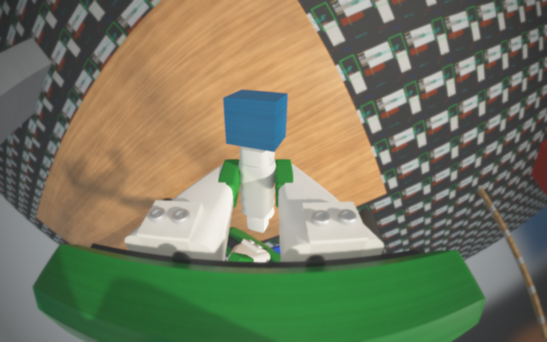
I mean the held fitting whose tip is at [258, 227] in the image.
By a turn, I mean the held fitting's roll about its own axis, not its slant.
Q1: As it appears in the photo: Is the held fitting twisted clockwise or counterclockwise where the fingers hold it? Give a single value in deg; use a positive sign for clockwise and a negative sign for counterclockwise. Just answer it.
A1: 20

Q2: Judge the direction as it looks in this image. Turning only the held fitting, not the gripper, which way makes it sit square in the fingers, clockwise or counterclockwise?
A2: Counterclockwise

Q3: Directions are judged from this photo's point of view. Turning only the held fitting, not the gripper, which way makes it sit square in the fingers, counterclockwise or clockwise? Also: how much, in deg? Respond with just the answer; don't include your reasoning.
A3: 20° counterclockwise
